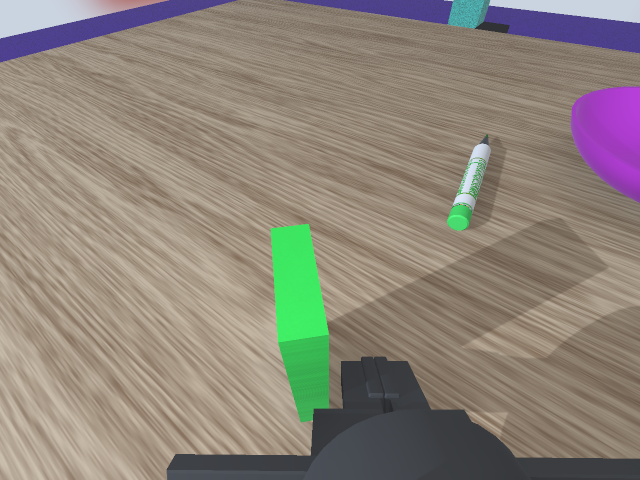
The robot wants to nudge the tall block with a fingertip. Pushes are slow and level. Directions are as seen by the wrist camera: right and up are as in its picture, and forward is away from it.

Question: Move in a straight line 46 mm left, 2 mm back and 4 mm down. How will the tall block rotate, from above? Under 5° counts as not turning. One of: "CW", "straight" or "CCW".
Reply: CW

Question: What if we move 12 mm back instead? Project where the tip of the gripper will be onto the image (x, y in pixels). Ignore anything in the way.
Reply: [378, 380]
